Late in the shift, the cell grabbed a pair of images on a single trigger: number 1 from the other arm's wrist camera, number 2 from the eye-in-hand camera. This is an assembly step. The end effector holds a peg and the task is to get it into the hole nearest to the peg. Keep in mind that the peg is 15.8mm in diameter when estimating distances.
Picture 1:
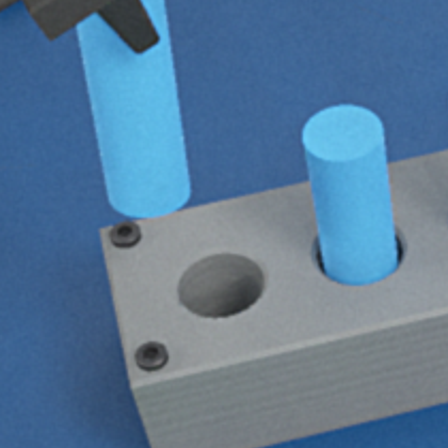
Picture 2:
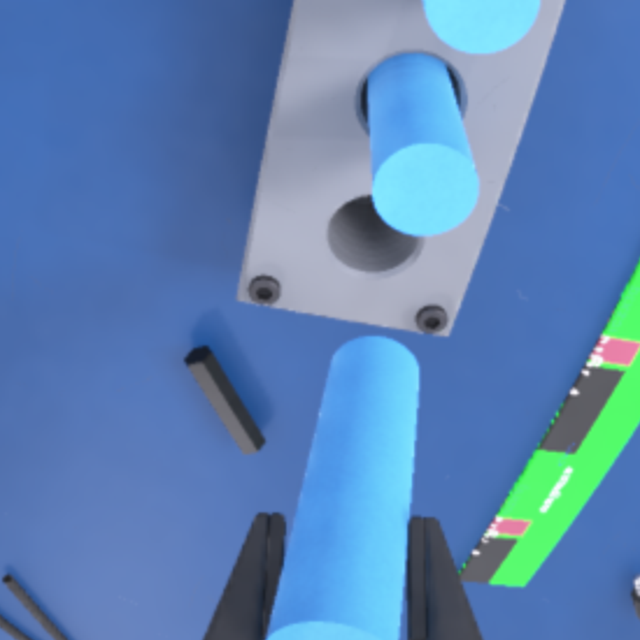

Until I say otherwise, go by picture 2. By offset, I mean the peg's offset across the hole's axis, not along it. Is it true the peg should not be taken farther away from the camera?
Yes
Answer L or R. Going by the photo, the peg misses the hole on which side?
L
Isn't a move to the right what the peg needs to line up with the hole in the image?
Yes
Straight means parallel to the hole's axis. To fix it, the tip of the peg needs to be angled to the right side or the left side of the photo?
It needs to be angled to the left side.
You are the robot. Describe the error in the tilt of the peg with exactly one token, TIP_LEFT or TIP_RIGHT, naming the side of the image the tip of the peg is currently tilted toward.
TIP_RIGHT
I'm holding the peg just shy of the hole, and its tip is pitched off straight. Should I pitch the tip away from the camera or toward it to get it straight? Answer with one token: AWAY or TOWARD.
TOWARD
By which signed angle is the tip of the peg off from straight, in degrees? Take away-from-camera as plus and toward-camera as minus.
+7°
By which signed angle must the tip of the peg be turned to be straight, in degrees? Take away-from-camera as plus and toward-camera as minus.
-7°
